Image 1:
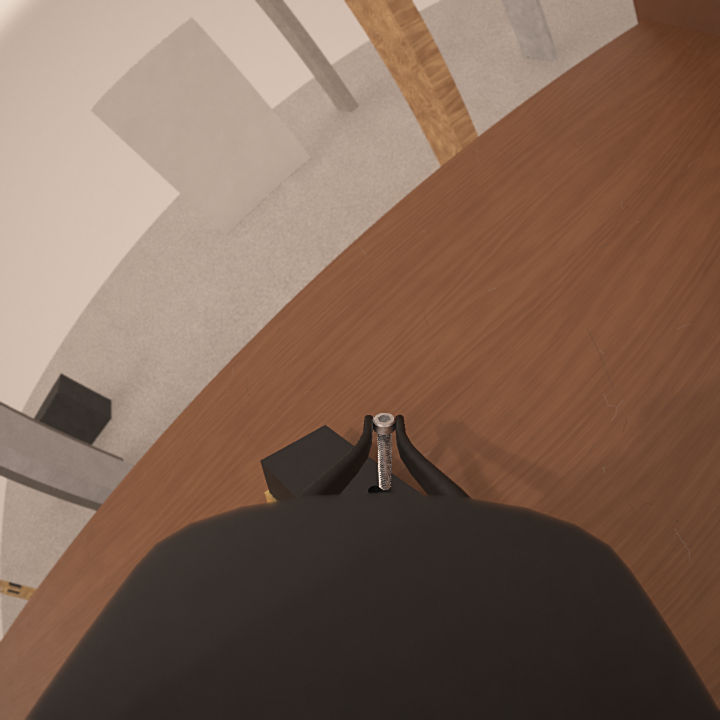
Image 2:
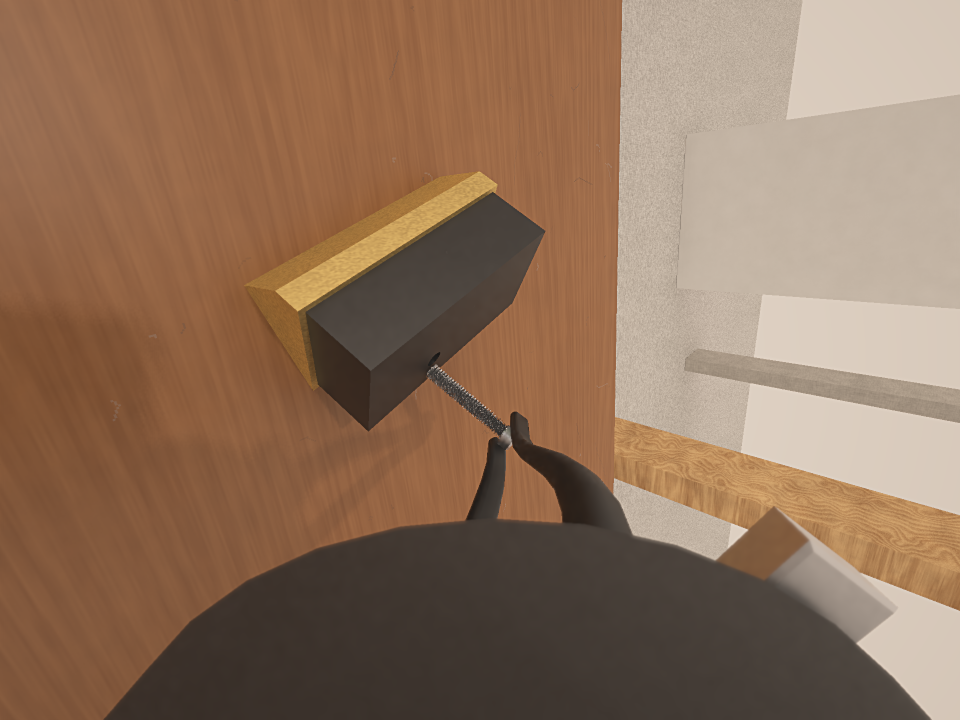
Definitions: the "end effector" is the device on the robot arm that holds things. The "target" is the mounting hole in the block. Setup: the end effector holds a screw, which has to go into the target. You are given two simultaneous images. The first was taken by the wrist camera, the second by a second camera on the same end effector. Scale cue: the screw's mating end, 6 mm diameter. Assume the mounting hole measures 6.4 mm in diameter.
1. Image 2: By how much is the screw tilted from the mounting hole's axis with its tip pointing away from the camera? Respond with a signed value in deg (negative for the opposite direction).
-1
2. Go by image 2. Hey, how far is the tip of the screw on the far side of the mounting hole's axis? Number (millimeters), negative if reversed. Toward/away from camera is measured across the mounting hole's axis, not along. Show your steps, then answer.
Image 2: tip at [431, 370], mounting hole at [434, 359]
Image 1: tip at [385, 485], mounting hole at [374, 490]
Let g be the gap along the axis, d the offset away from image 2's camera, and s the offset downward in image 2
s ≈ 3.8 mm
In image 2 it looks 1.8 mm out along the axis: 0.97 g + 0.26 d = 1.8
In image 1 it looks 2.3 mm out along the axis: 0.65 g + 0.71 d - 0.26 s = 2.3
Solving: g = 0.8 mm, d = 3.9 mm
=> 3.9
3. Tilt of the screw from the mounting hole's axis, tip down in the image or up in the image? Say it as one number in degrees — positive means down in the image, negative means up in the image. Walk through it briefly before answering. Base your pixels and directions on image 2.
Tip at [431, 370]
30 mm back along its center line: [494, 423]
If it were straight, that would be at [493, 424]
The difference has a component of 1.3 px up in the image
At about 2.85 px/mm, that's 1.3 / 2.85 = 0.5 mm
Its tail end leans asin(0.5 / 30) = 1° that way, so its tip points down in the image
=> 1
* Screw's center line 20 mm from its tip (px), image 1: [384, 454]
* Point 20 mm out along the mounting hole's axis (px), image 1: [374, 460]
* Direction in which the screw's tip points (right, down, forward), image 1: [0.05, 0.88, 0.48]
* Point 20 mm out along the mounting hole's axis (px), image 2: [476, 395]
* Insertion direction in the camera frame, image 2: [-0.75, -0.63, 0.18]
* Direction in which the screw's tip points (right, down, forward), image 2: [-0.76, -0.62, 0.16]
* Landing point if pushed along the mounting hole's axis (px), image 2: [429, 368]
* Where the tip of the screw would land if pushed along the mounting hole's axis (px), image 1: [385, 486]
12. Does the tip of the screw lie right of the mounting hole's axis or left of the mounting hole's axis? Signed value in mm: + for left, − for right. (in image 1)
-4.8
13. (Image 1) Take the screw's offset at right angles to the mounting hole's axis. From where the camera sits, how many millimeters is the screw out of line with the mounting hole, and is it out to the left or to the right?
4.8 mm, to the right
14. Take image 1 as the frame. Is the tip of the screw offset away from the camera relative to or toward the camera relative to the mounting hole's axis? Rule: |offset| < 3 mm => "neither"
neither
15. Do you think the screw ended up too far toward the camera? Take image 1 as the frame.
No
